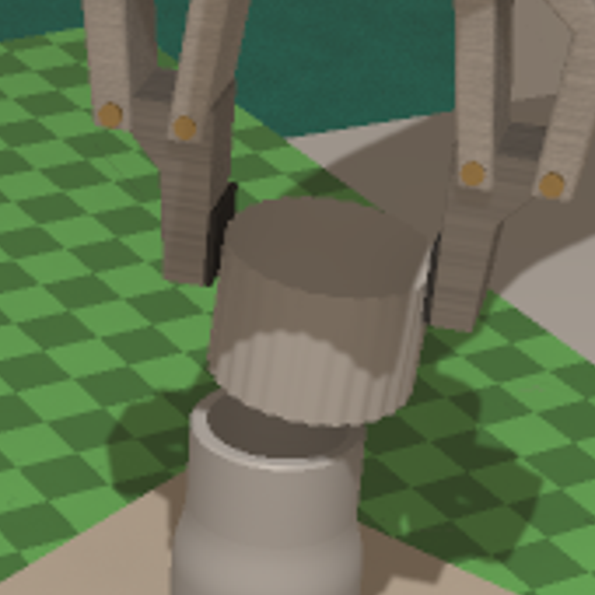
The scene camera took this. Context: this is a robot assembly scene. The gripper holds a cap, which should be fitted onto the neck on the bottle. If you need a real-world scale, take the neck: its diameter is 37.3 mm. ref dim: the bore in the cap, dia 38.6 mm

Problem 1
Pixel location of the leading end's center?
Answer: (310, 370)
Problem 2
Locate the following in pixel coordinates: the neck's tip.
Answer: (278, 421)
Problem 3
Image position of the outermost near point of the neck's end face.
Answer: (274, 465)
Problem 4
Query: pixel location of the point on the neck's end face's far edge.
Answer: (282, 380)
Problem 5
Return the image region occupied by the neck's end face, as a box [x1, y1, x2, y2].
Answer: [194, 380, 362, 465]
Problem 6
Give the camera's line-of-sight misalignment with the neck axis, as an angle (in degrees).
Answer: 60.3
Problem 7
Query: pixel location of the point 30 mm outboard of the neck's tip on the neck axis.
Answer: (289, 292)
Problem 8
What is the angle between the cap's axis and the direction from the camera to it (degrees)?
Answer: 61.0
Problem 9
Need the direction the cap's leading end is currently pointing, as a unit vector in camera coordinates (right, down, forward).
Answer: [-0.12, 0.75, 0.65]
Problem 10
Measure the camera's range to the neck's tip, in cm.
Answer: 52.0 cm
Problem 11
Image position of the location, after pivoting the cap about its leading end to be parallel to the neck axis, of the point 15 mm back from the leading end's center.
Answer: (316, 305)
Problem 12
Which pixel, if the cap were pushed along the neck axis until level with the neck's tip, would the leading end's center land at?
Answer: (305, 423)
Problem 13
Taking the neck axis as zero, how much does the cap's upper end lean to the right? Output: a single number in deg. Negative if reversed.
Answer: 4.3
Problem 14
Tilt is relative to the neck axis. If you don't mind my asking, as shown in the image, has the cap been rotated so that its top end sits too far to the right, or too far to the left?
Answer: Its top end sits 4.3° too far to the right.
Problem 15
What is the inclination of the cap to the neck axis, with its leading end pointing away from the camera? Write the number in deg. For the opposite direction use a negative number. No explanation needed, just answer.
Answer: 0.6
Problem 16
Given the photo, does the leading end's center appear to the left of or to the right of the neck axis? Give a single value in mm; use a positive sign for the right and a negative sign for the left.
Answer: 5.7
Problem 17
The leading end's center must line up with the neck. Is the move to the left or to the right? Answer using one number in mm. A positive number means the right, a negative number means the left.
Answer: -5.7
